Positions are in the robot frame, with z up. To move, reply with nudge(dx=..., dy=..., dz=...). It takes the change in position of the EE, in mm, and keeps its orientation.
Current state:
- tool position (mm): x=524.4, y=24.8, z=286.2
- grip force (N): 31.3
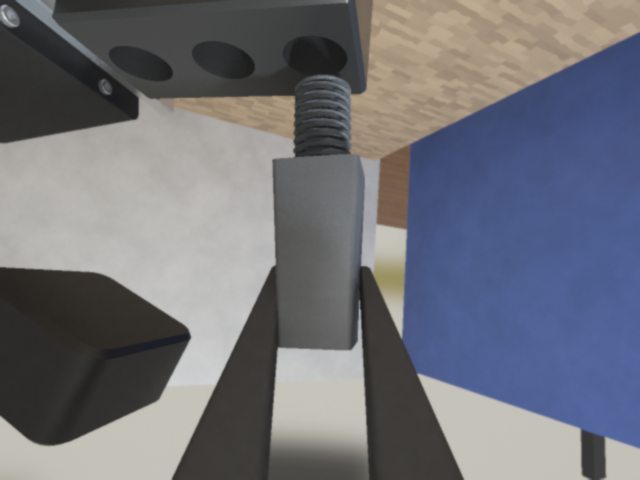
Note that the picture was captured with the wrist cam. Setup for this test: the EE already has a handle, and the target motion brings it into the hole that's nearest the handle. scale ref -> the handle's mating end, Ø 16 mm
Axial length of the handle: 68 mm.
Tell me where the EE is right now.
x=524.4, y=24.8, z=286.2
